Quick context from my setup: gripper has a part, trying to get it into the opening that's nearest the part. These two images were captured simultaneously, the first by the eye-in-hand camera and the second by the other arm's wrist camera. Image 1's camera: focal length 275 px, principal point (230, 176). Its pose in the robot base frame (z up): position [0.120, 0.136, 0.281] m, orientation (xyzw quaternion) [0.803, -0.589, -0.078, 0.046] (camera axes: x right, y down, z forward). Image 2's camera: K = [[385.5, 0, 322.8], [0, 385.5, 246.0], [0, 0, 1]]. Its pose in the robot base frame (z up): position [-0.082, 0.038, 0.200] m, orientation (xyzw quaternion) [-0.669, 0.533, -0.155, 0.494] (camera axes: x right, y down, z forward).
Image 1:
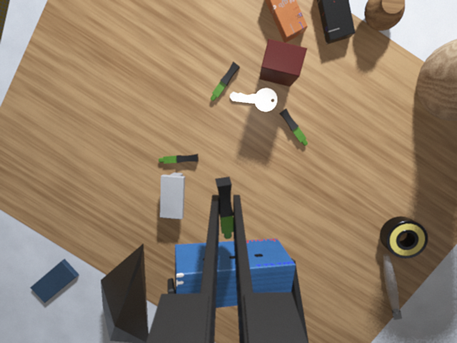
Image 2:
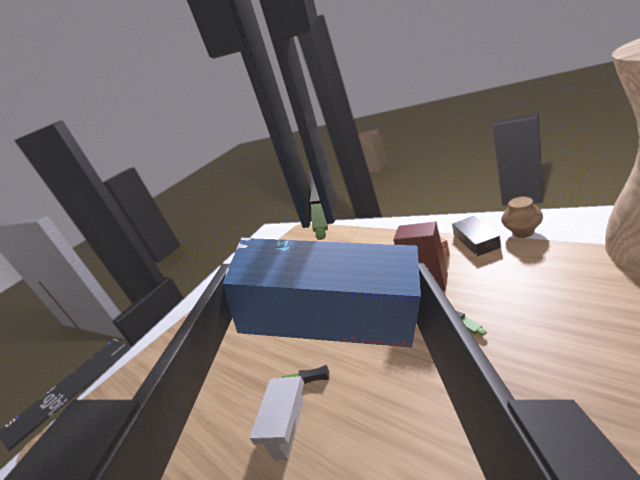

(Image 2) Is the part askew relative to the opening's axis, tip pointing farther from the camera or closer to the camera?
farther
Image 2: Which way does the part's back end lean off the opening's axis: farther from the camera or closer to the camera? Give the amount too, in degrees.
11 degrees closer
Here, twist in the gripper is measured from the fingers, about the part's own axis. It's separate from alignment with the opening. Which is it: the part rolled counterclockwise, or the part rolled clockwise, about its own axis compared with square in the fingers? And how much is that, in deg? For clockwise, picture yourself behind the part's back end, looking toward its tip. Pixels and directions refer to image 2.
Can't tell exactly from this view: probably between 5 degrees clockwise and 24 degrees counterclockwise. A closer look or another angle would help.
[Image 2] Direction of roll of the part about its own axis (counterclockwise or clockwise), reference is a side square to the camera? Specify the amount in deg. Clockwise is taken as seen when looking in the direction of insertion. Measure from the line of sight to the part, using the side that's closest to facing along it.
Unclear from this view: somewhere between 30 degrees clockwise and 0 degrees. A closer look or another angle would help.
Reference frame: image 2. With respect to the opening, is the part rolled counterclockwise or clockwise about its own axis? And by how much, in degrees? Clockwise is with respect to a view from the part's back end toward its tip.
Unclear from this view: somewhere between 21 degrees clockwise and 9 degrees counterclockwise. I'd look again from closer, or from another side.
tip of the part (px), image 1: (228, 237)
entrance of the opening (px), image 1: (233, 257)
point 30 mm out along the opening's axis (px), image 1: (237, 215)
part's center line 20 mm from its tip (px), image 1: (226, 213)
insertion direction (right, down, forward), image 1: [-0.07, 0.94, 0.32]
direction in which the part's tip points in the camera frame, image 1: [0.05, 0.83, 0.55]
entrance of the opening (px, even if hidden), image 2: (326, 261)
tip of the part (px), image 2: (320, 238)
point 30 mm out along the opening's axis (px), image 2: (334, 220)
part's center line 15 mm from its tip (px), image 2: (319, 214)
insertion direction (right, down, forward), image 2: [-0.13, 0.66, -0.74]
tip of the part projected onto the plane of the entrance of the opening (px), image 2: (316, 260)
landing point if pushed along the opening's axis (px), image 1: (226, 258)
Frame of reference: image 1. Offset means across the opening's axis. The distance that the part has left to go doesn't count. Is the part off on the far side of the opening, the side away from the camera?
No
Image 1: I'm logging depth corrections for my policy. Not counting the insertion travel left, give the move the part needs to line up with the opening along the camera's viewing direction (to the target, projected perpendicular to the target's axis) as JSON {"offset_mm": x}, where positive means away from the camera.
{"offset_mm": 1.5}
